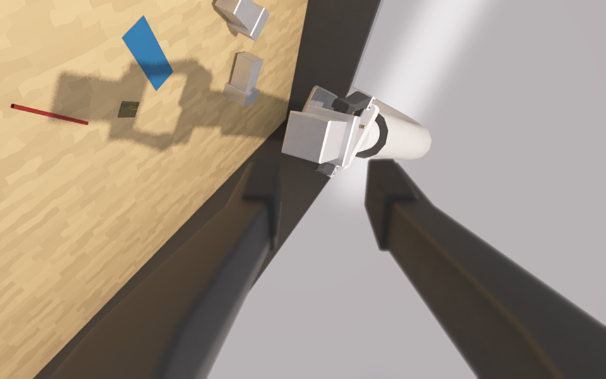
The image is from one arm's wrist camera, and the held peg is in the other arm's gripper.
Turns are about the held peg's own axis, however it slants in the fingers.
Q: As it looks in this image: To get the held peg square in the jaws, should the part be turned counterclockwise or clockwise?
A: clockwise

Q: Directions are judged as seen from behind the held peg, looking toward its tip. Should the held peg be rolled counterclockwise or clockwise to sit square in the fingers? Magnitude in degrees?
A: 14° counterclockwise
